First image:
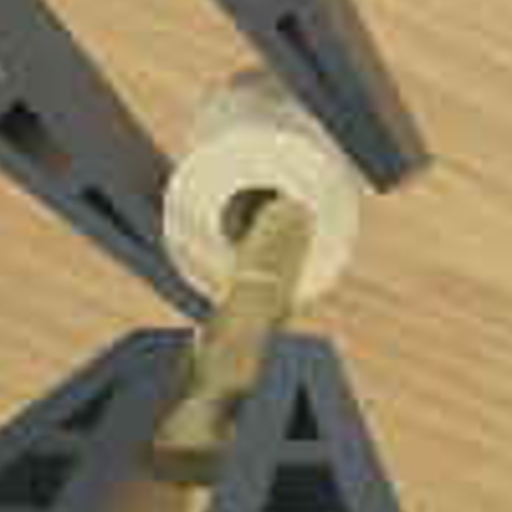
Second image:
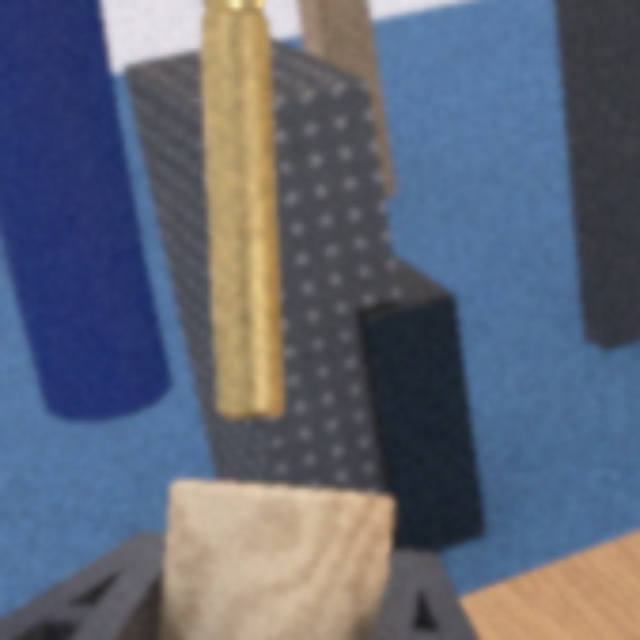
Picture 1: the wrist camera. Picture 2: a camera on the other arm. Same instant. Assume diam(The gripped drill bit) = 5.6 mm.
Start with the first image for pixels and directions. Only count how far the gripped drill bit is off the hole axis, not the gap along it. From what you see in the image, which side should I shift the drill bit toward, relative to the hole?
The left
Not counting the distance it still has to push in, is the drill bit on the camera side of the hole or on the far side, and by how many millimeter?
On the camera side, 2.3 mm.
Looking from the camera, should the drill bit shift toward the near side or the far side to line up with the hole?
Far side
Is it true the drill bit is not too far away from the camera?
Yes
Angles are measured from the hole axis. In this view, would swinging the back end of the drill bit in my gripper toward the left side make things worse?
Yes
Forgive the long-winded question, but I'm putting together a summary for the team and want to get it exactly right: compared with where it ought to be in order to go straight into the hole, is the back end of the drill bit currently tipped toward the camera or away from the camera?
Toward
